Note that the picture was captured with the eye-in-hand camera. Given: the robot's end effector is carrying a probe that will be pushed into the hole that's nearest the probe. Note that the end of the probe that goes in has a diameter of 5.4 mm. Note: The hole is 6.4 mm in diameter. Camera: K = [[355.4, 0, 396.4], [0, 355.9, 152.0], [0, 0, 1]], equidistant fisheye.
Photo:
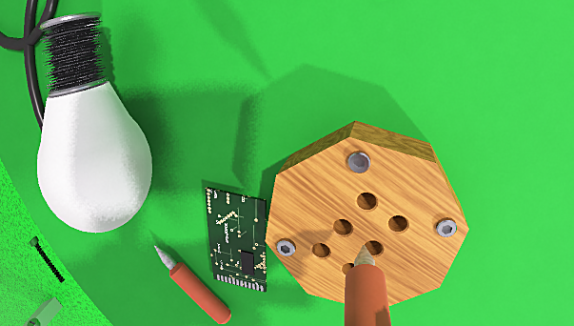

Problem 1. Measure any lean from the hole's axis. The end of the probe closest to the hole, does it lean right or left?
It leans left.

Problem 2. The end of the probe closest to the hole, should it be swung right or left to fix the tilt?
It should be swung right.

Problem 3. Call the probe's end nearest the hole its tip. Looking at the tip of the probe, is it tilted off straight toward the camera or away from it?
Away

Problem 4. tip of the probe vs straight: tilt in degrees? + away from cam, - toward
+3°

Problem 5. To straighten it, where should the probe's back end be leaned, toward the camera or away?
It should be leaned away from the camera.

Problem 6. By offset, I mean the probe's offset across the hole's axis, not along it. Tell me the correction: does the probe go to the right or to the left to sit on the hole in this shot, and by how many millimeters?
To the left, 0.8 millimeters

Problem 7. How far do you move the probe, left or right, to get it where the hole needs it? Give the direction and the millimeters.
0.8 mm left

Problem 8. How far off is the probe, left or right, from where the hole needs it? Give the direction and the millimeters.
0.8 mm right

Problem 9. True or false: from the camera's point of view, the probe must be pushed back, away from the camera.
False
